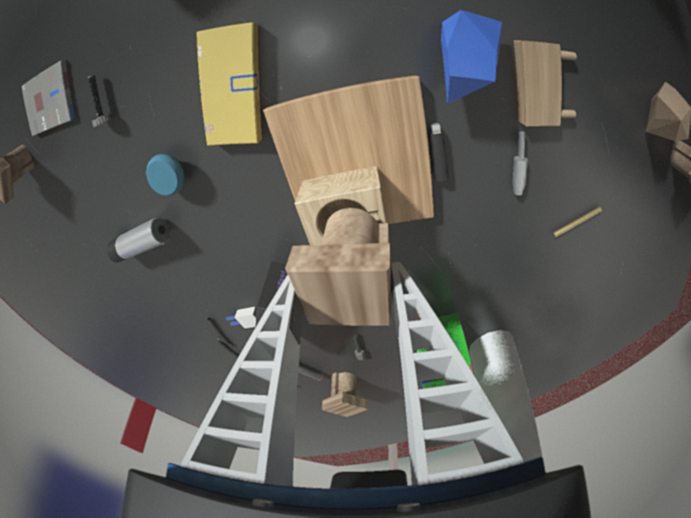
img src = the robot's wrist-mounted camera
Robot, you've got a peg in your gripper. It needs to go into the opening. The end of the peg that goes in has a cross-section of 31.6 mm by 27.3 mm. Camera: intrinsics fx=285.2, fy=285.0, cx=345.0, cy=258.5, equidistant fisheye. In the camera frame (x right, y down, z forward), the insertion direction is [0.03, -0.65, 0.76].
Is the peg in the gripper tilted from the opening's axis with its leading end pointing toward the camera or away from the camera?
Toward
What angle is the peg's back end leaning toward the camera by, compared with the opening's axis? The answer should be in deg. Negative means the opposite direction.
-5
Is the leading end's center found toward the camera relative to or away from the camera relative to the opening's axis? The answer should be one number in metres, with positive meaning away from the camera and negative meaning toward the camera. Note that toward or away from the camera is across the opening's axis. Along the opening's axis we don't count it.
+0.002
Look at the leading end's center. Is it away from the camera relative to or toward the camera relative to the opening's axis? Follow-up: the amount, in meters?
0.002 m away
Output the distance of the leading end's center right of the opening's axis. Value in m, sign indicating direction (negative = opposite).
+0.005
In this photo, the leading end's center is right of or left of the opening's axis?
Right
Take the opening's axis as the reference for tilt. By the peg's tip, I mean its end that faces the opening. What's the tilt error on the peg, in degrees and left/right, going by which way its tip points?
5° right
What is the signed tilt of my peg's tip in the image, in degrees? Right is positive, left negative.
5°
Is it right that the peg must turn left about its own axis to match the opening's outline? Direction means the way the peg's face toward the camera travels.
Yes
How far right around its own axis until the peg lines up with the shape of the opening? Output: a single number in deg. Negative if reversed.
-5
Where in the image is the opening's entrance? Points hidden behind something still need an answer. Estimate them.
(344, 223)
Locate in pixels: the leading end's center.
(352, 230)
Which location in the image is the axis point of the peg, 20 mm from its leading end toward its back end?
(348, 257)
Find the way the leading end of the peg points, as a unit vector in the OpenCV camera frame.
[0.11, -0.71, 0.69]
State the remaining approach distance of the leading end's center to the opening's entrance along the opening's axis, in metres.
0.003 m
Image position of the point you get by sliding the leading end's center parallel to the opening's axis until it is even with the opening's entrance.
(352, 226)
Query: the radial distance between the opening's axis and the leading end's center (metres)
0.005
